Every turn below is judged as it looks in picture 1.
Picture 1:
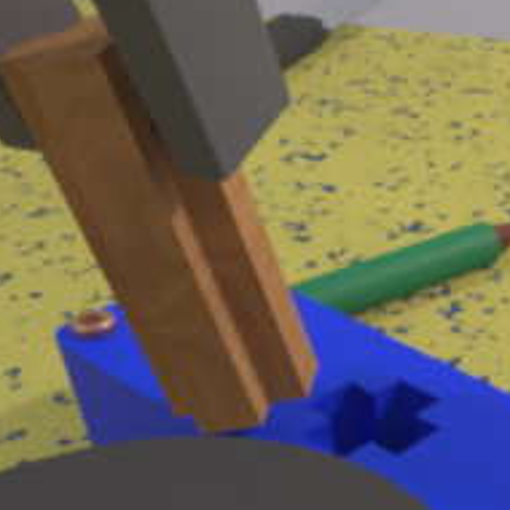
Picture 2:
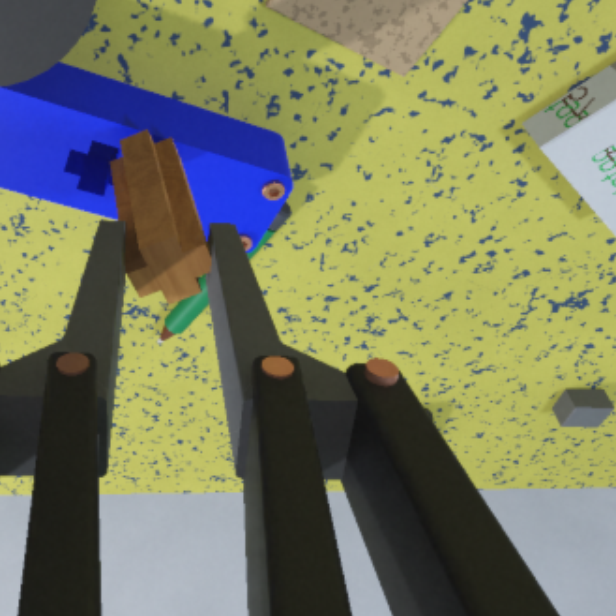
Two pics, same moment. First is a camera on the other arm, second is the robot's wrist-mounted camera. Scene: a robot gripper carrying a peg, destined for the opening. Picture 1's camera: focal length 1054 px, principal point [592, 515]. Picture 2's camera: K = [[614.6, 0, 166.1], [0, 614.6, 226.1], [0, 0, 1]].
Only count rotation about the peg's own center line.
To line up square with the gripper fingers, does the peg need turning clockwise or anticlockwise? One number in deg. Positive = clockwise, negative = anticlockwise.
22.3
